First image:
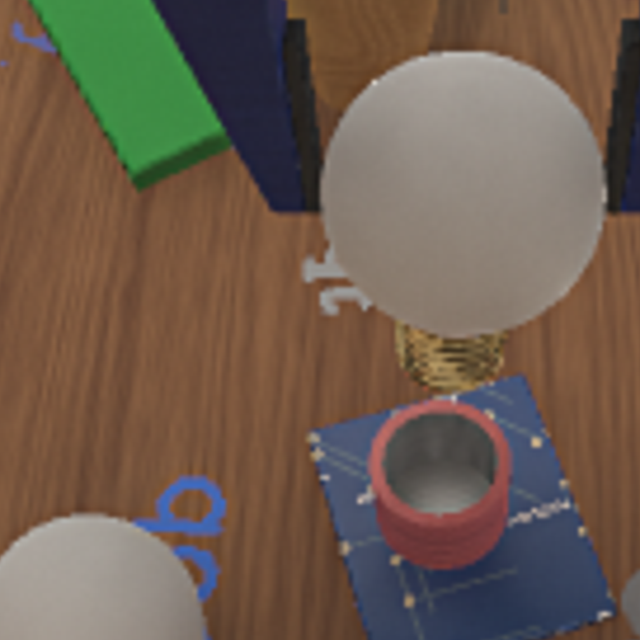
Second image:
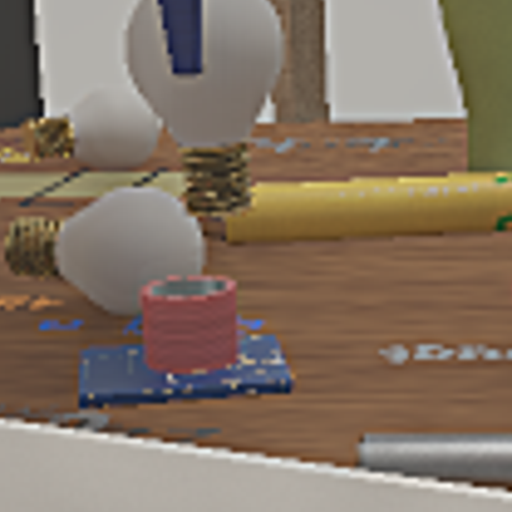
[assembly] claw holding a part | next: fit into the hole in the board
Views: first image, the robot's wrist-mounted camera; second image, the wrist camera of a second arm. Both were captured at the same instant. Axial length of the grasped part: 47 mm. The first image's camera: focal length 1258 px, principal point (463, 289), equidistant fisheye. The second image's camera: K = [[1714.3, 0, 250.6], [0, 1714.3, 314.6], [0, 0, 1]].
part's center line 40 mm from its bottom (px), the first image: (467, 142)
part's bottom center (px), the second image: (219, 210)
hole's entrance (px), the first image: (440, 461)

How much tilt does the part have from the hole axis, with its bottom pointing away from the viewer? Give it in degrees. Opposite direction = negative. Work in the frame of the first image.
+1

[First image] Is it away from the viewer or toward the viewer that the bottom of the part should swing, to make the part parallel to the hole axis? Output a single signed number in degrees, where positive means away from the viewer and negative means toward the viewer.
-1
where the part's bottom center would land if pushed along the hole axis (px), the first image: (450, 410)
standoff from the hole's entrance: 16 mm
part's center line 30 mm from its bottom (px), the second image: (205, 57)

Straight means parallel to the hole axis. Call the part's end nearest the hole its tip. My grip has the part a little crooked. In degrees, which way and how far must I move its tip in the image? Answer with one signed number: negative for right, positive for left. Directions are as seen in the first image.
-3°

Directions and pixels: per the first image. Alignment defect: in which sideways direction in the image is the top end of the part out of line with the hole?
Right
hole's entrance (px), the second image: (187, 287)

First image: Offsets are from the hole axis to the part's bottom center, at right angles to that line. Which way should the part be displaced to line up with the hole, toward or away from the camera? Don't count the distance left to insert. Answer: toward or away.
toward
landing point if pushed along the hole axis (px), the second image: (224, 289)
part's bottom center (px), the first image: (449, 349)
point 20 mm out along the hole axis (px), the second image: (181, 188)
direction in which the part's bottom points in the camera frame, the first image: [-0.05, 0.56, 0.83]
